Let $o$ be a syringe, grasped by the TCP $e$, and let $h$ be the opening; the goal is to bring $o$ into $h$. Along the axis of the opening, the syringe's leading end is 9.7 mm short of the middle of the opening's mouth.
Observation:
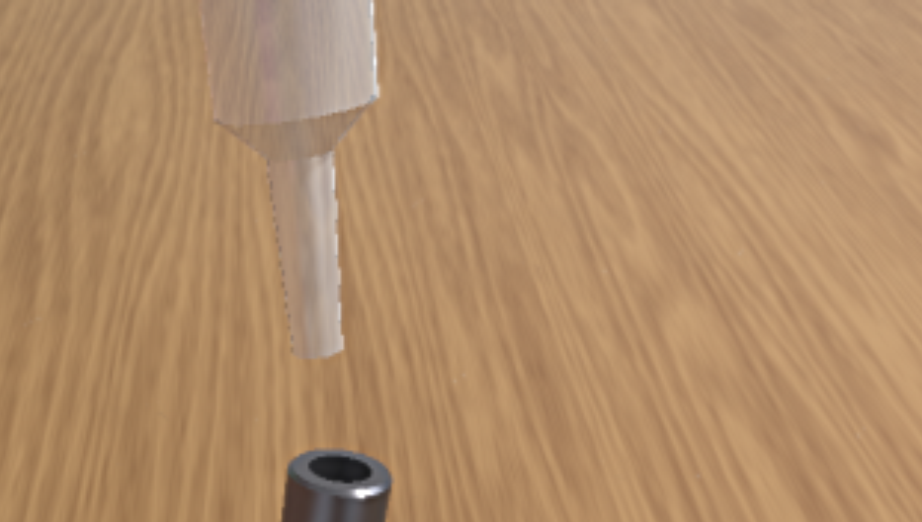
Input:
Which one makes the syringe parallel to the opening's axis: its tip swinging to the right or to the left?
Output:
Left

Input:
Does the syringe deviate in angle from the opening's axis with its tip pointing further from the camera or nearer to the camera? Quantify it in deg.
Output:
0°

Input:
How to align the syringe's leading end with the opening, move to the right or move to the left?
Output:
Right

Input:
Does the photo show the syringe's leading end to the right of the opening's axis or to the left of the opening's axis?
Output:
Left
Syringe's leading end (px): [317, 350]
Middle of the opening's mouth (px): [340, 468]
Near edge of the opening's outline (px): [339, 482]
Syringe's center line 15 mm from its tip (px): [298, 145]
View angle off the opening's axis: 66°
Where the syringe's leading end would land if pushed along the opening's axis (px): [303, 463]
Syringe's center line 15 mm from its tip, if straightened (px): [342, 144]
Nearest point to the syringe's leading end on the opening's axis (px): [356, 355]
